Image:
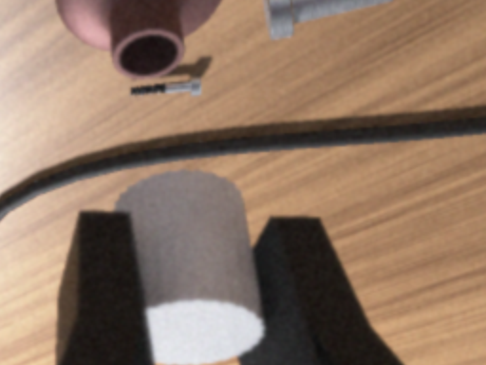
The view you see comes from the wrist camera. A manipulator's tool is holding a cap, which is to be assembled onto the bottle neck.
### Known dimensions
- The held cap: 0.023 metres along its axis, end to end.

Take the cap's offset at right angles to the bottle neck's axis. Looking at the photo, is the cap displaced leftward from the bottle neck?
No
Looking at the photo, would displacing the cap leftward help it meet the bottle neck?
Yes
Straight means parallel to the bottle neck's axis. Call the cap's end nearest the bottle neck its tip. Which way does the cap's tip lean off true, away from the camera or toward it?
Away
